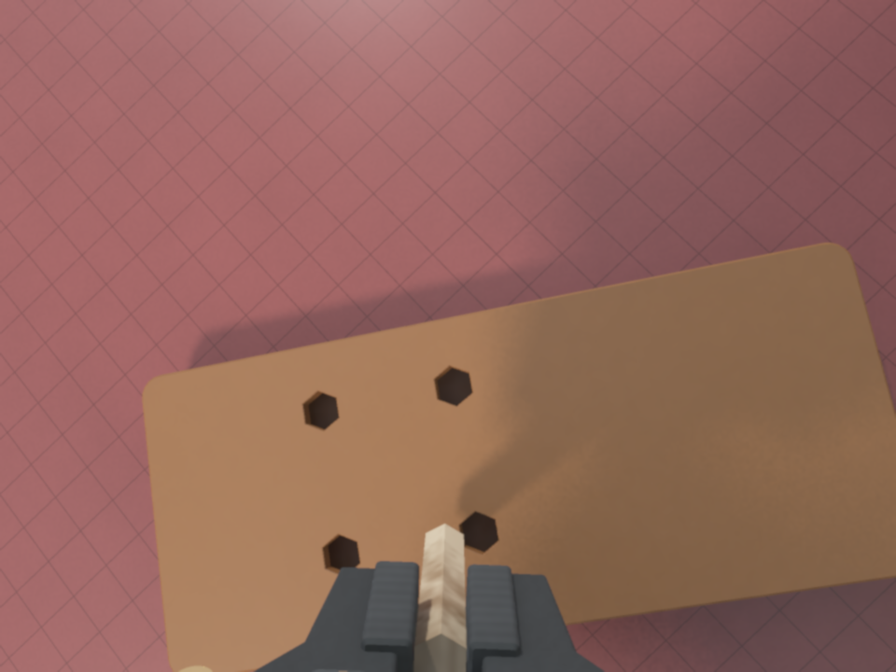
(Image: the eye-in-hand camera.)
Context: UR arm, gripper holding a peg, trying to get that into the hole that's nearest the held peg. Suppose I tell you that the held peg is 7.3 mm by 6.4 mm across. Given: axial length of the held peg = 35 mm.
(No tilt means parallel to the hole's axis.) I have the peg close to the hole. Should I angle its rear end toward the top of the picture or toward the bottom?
Top
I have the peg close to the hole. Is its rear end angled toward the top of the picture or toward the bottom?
Bottom
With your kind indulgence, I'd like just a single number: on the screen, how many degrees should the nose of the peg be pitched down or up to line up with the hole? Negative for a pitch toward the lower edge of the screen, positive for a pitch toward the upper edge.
-16°
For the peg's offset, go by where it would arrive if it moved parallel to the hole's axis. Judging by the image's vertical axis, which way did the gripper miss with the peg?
Down
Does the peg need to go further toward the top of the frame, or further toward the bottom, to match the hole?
Further toward the top
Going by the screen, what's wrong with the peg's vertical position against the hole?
It's low
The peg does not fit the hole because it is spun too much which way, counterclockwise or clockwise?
clockwise
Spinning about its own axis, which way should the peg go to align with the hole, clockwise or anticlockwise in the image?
It should go anticlockwise.
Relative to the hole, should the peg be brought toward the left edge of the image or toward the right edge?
It should be brought toward the right edge.
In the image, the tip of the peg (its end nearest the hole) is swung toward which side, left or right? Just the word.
left
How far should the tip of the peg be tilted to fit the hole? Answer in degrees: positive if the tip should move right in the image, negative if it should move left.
+8°
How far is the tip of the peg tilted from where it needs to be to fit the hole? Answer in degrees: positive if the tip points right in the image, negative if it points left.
-8°
